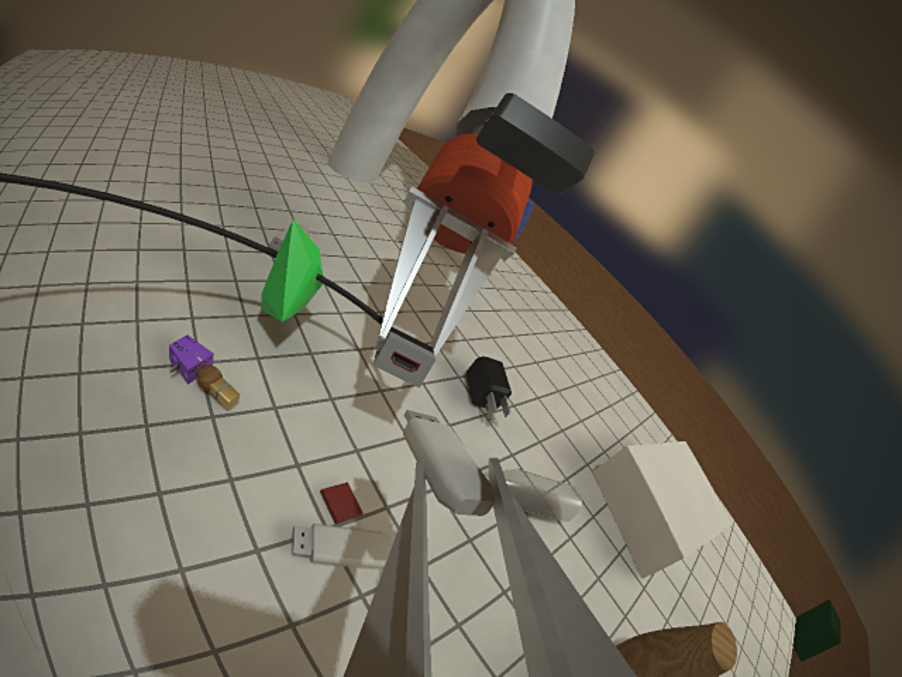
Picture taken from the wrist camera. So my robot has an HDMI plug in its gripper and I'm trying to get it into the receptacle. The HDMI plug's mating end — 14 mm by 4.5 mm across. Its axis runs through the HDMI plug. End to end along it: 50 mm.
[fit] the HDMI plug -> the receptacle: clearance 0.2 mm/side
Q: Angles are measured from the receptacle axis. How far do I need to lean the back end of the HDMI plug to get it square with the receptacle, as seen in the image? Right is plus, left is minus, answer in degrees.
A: -15.3°
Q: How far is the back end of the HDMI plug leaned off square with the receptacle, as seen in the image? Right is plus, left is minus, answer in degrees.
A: 15.3°
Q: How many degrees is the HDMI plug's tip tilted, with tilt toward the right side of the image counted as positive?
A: -15.3°
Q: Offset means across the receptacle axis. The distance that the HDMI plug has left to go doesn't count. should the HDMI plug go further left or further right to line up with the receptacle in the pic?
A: further left
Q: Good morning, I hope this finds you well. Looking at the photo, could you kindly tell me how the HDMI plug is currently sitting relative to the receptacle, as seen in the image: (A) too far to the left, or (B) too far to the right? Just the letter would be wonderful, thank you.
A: B
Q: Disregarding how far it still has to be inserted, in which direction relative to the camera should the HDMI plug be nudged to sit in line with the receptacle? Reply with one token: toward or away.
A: toward
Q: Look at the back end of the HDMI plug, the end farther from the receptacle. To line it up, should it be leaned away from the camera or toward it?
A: Toward it
